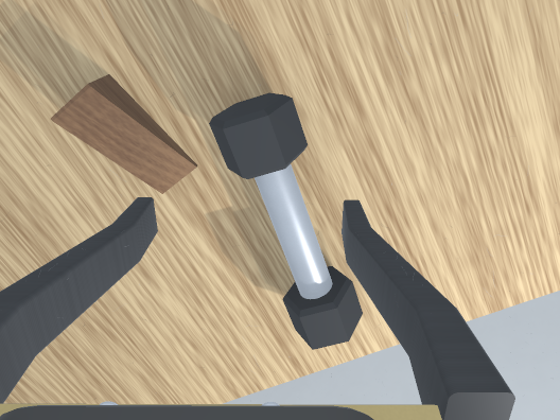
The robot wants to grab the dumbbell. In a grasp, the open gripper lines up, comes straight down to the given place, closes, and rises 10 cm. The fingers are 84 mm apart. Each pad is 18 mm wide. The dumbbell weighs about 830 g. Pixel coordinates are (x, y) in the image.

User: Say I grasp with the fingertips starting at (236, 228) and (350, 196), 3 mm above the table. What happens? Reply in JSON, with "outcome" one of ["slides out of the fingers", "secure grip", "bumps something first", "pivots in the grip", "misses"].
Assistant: {"outcome": "secure grip"}
